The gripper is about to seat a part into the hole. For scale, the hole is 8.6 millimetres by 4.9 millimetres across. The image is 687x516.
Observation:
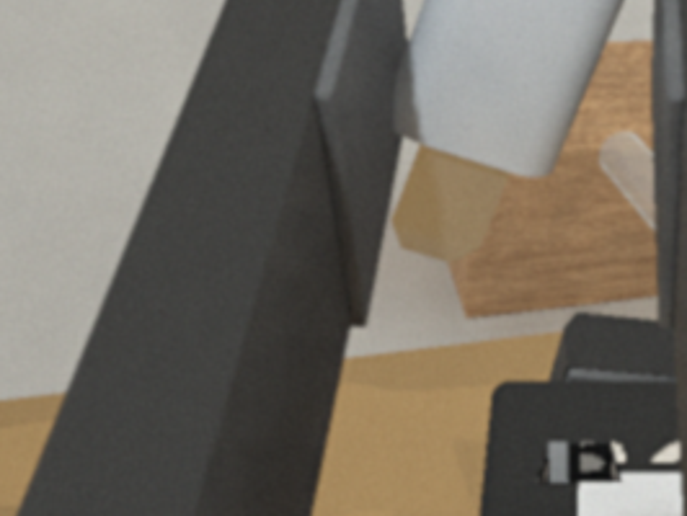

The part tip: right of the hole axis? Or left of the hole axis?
left

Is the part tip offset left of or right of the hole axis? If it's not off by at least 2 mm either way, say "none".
left

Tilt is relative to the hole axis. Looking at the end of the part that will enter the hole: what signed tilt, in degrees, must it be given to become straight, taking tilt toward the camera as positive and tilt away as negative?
-8°

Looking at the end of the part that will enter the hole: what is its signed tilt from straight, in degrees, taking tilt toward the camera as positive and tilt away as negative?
8°

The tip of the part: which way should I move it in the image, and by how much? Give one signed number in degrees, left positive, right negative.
-22°

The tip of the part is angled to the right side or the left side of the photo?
It is angled to the left side.

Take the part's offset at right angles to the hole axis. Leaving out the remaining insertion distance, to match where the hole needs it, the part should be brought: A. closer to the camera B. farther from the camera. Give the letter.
A

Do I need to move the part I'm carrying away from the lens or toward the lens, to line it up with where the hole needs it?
I need to move it toward the lens.
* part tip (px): (427, 247)
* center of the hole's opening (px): (579, 461)
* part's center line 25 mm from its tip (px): (520, 10)
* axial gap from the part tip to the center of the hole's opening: 28 mm
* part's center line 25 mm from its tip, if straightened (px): (408, 17)
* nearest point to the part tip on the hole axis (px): (578, 251)
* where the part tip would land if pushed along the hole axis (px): (445, 457)
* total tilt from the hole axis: 23°
